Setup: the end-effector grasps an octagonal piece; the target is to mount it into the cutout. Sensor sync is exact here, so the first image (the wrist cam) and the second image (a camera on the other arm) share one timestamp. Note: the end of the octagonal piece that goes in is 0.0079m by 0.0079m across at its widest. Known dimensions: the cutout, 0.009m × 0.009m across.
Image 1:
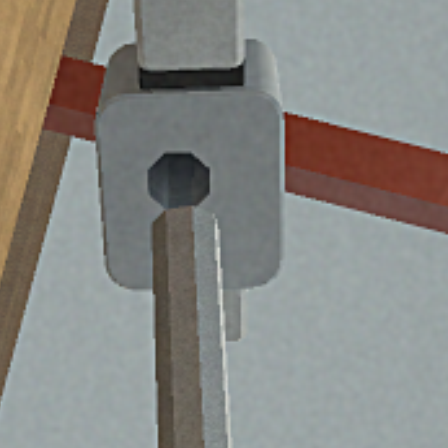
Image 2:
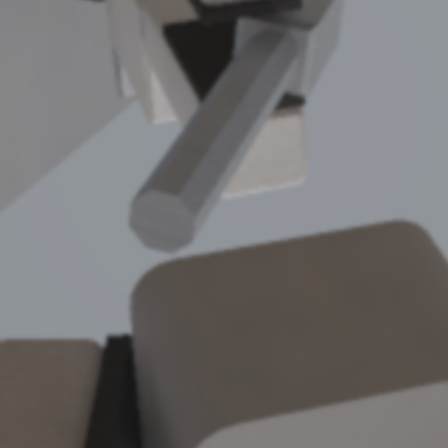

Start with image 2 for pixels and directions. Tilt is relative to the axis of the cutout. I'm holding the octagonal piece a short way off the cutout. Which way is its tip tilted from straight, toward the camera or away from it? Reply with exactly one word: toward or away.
toward
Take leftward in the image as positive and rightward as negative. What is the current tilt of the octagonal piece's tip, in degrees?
28.4°
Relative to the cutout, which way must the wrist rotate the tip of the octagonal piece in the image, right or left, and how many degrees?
Right, 28.4 degrees
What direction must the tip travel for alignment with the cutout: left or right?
Right
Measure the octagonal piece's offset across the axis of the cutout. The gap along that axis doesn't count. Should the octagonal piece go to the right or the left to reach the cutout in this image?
The right
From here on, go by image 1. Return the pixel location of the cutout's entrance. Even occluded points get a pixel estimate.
[178, 181]
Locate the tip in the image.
[184, 226]
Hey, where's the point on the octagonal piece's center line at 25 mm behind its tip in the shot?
[193, 404]
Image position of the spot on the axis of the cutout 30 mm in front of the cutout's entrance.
[173, 274]
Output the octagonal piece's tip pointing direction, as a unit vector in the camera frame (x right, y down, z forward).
[-0.02, -0.87, 0.50]
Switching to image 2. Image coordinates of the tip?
[161, 222]
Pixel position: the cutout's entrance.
[264, 338]
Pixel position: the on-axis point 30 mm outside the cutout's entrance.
[198, 191]
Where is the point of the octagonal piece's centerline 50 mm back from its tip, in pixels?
[273, 53]
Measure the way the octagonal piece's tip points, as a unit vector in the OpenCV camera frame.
[-0.25, 0.43, -0.87]
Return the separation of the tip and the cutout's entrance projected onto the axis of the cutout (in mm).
27.0 mm
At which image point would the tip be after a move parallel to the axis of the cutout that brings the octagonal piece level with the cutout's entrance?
[214, 361]
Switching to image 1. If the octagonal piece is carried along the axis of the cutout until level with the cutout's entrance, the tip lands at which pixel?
[188, 147]
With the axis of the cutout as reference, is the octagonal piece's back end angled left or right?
Right
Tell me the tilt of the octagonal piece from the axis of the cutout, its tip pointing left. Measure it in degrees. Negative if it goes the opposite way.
+4.3
